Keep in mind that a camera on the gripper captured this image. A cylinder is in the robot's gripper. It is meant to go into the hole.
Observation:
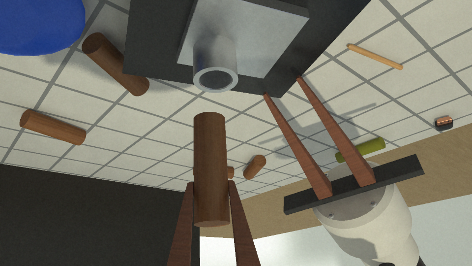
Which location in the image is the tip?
(209, 119)

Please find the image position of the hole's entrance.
(215, 80)

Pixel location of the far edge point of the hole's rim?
(215, 89)

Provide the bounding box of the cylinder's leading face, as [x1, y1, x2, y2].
[193, 111, 224, 126]

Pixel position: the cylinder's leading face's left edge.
(193, 119)

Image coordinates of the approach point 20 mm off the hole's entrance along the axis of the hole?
(217, 111)

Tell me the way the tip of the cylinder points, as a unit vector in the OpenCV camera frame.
[-0.06, -0.90, 0.43]

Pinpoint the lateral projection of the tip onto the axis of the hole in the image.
(217, 117)

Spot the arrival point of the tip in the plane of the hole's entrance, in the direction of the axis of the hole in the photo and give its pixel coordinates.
(208, 83)
